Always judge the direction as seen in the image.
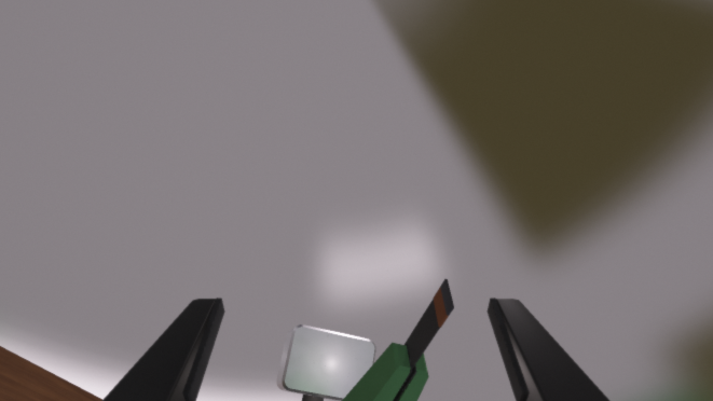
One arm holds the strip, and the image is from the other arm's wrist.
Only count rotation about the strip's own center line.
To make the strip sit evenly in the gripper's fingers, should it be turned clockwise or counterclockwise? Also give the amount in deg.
counterclockwise, 4°
